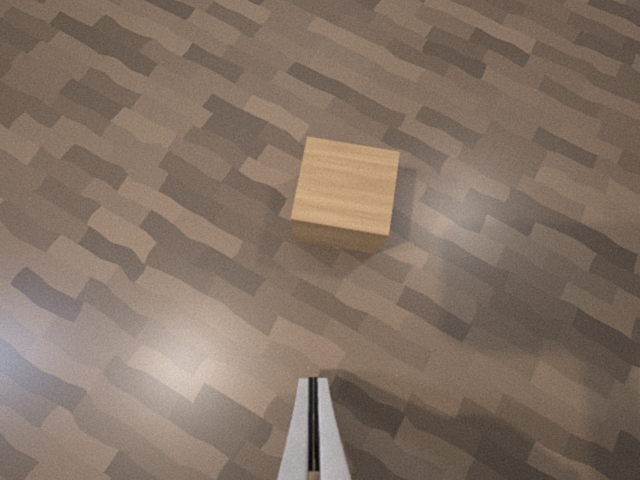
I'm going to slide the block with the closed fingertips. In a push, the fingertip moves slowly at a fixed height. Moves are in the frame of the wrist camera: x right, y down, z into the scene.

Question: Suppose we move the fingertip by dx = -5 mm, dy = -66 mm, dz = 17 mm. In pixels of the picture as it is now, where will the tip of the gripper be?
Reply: (302, 218)

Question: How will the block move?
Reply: It slides, and turns clockwise by about 20° (seen from above).
